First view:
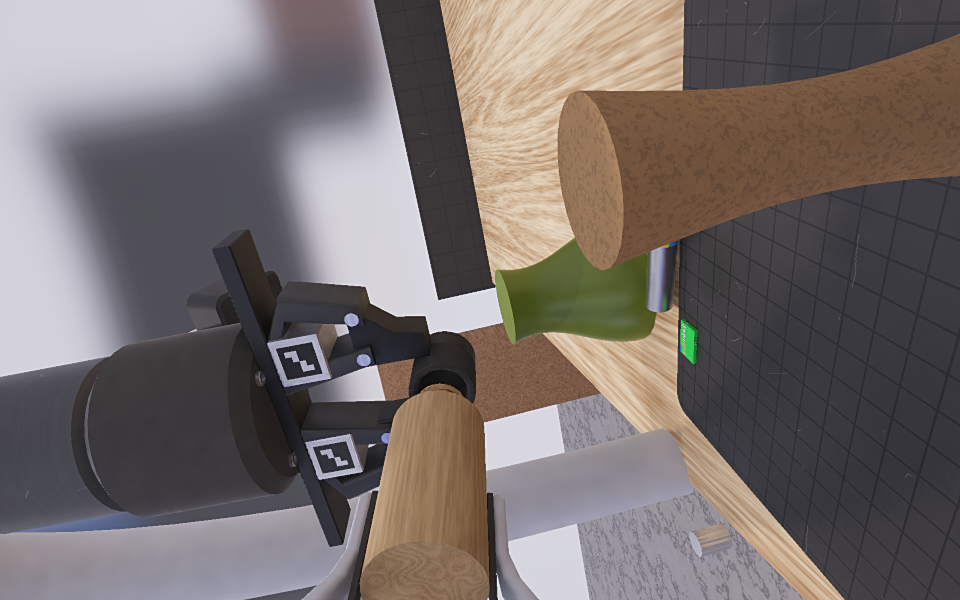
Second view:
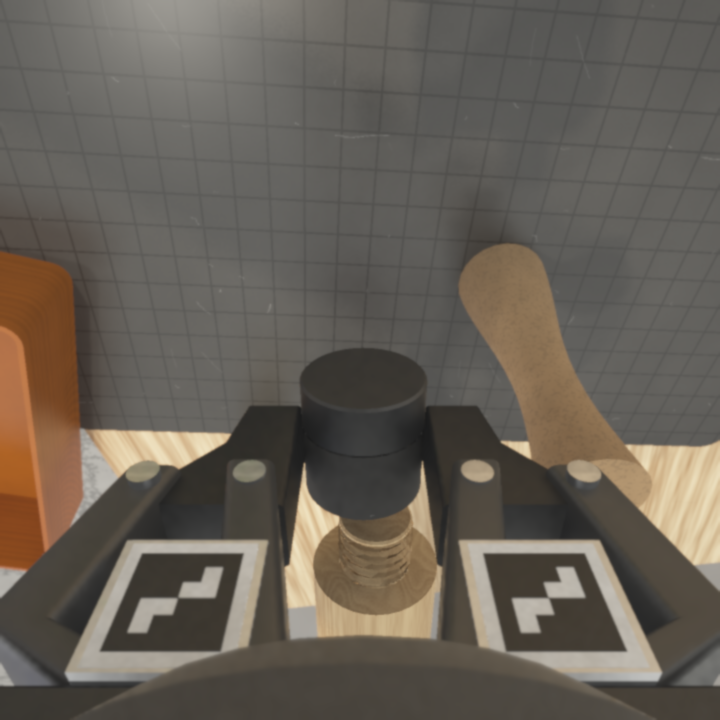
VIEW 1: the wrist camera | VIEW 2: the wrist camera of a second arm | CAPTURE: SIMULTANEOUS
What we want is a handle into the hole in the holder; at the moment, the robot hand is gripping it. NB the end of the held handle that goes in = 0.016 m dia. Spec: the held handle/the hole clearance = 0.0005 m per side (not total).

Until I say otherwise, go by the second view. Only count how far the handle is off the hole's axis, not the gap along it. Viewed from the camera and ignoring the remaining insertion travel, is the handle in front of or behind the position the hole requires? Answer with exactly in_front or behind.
behind

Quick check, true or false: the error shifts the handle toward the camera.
False

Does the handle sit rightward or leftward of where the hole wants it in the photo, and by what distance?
Rightward, 2.5 mm

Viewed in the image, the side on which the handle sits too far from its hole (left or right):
Right

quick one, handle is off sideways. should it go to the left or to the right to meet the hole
to the left
